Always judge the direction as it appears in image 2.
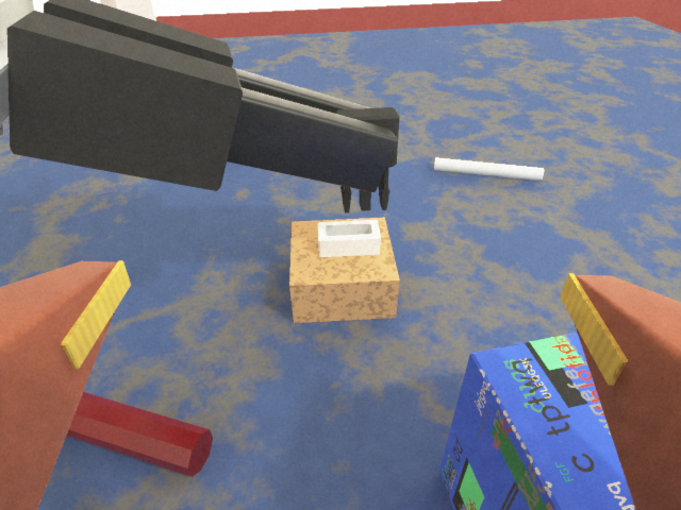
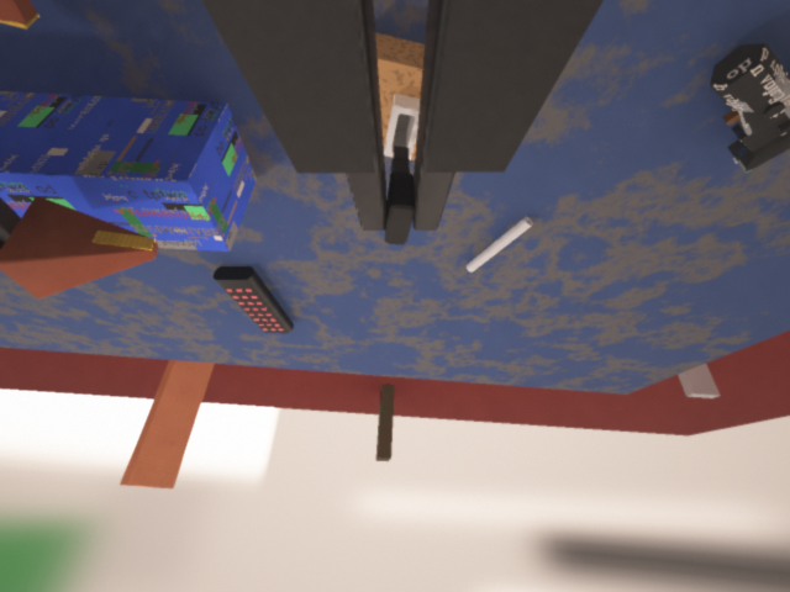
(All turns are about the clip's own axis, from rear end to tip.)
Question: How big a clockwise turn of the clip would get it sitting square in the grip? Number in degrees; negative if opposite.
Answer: -8
